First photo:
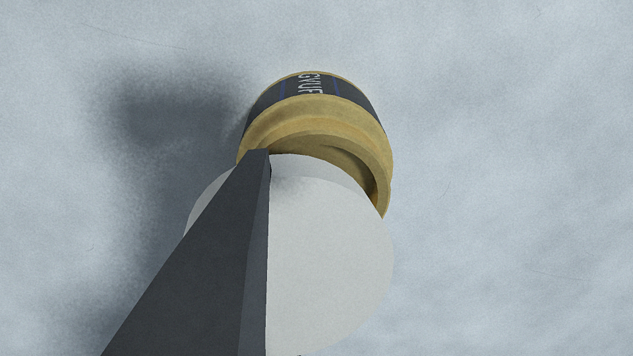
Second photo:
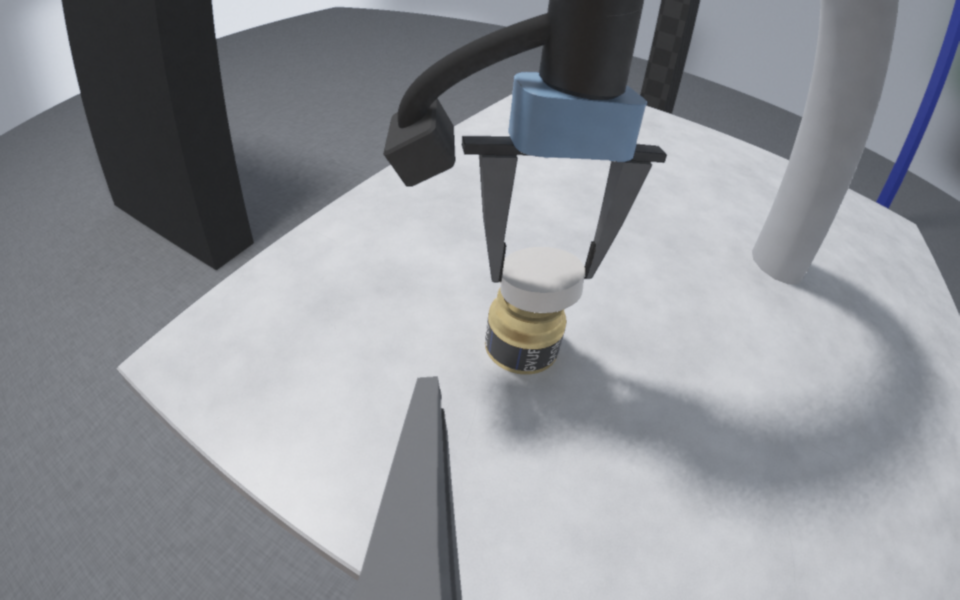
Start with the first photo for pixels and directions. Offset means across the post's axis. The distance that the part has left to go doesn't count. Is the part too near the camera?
No

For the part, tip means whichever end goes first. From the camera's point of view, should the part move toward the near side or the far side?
Toward the near side.

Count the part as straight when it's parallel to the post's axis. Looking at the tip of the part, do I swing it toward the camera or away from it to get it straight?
Toward

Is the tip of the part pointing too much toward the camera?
No

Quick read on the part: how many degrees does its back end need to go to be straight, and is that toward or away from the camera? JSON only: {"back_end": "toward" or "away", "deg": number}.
{"back_end": "away", "deg": 7}

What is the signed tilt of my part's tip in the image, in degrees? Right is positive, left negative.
-7°

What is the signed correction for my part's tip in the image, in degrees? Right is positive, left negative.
7°

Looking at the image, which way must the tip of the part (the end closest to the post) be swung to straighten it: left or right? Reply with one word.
right

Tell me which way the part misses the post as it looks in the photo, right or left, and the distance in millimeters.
Left, 9.5 millimeters
